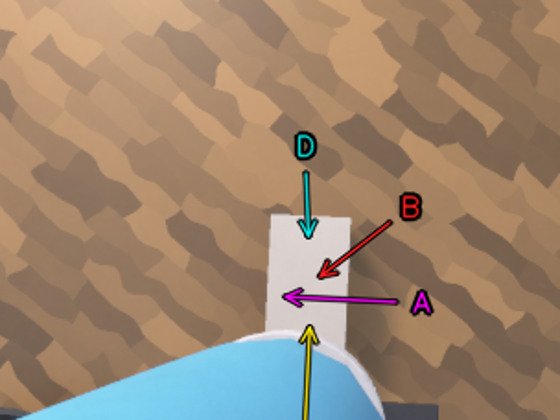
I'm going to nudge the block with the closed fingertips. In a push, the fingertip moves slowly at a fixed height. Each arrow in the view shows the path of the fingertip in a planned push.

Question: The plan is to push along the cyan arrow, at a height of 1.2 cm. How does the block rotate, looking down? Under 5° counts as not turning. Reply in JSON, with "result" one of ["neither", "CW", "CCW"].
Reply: {"result": "neither"}
